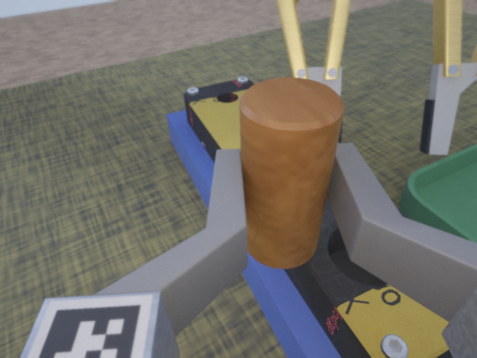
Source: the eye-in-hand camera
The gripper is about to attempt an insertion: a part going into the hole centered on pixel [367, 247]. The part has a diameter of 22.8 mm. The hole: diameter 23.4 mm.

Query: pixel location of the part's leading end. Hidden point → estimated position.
[279, 239]
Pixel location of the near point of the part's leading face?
[270, 266]
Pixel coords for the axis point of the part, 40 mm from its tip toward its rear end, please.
[288, 130]
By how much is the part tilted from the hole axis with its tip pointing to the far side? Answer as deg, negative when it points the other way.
0
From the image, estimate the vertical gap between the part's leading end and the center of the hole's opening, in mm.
1.1 mm
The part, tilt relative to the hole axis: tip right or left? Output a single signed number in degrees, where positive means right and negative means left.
0
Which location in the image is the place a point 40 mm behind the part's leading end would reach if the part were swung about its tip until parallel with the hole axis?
[288, 129]
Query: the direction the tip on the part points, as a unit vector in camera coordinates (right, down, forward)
[0.02, 0.76, 0.65]
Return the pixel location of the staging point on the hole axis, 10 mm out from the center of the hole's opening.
[375, 225]
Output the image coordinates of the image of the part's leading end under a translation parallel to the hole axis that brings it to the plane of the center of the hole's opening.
[279, 241]
